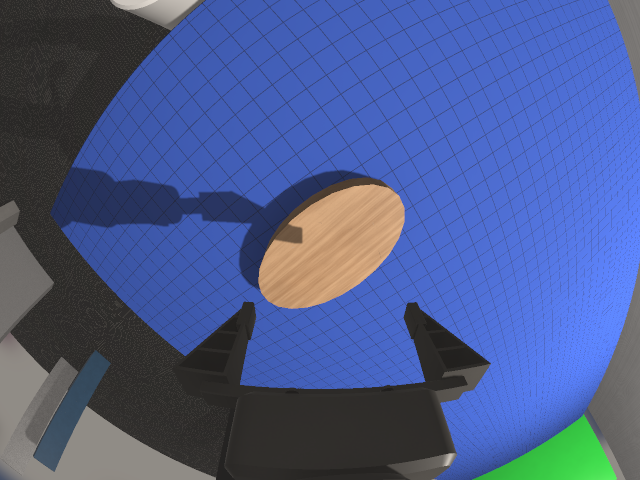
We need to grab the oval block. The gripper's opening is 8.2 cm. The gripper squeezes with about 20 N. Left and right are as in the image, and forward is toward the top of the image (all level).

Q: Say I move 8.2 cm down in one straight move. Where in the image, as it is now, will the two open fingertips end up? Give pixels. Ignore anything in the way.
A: [274, 241] and [377, 243]

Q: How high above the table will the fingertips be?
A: 0.8 cm

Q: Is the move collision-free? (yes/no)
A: no

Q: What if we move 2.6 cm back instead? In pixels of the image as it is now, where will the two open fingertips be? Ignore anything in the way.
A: [261, 341] and [397, 341]

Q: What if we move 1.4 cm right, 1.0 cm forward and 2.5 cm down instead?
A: [284, 270] and [418, 270]
